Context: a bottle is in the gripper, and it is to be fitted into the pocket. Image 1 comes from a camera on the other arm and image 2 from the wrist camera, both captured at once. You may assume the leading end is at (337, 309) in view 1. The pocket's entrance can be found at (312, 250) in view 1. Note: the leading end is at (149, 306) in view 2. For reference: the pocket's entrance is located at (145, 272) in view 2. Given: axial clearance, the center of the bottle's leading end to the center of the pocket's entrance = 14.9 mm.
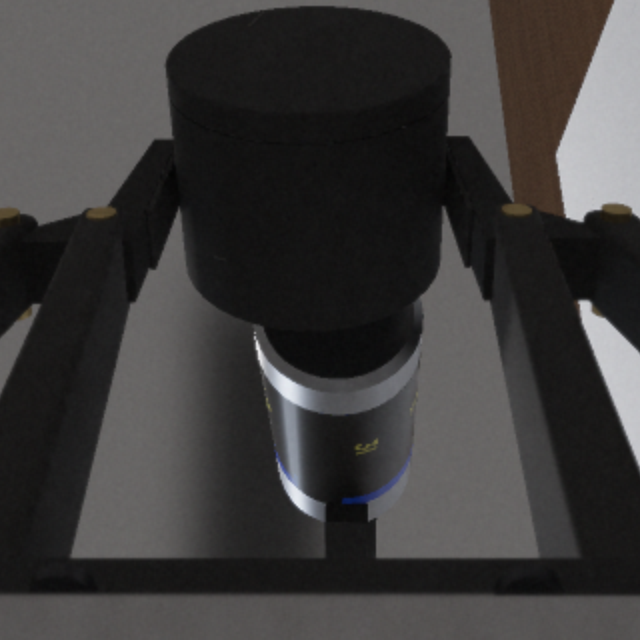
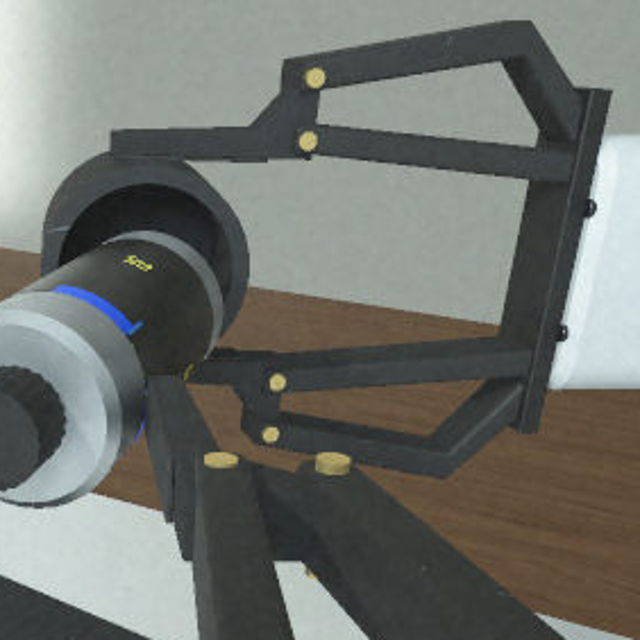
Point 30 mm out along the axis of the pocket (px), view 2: (156, 301)
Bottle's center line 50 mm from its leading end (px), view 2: (76, 366)
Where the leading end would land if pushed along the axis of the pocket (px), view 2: (143, 291)
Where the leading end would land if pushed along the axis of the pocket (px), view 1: (337, 250)
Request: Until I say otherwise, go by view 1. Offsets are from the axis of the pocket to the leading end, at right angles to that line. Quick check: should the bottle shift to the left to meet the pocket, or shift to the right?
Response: It should shift to the left.
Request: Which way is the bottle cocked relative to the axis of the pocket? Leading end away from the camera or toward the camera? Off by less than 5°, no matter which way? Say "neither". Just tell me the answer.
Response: Toward
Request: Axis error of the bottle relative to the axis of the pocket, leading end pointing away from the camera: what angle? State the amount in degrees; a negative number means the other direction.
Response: -21
